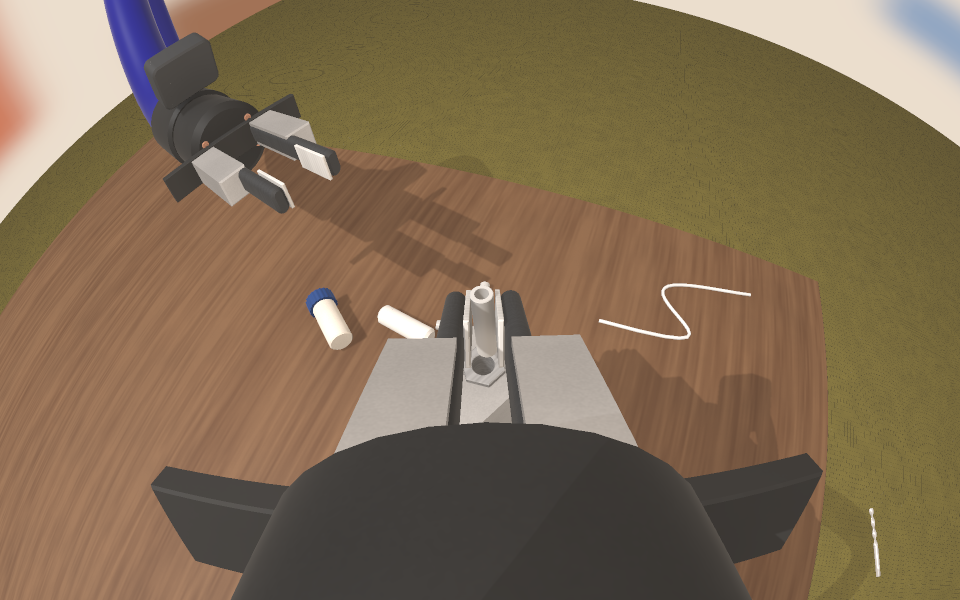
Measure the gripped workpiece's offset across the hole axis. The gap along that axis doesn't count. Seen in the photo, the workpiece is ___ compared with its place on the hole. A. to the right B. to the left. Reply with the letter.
A

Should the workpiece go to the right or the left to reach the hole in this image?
The left

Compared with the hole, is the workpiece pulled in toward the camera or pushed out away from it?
Pushed out

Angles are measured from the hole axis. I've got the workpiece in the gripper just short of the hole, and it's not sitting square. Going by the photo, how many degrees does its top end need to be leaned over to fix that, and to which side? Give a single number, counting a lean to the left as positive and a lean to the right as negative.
-2°

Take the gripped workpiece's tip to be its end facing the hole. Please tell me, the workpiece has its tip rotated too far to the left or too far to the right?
Too far to the right.

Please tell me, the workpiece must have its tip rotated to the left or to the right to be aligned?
To the left.

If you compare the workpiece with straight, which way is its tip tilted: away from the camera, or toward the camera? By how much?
Toward the camera, 6 degrees

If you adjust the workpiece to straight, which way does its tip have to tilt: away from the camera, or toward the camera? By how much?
Away from the camera, 6 degrees

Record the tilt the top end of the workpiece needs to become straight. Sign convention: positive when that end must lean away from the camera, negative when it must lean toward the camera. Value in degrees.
-6°
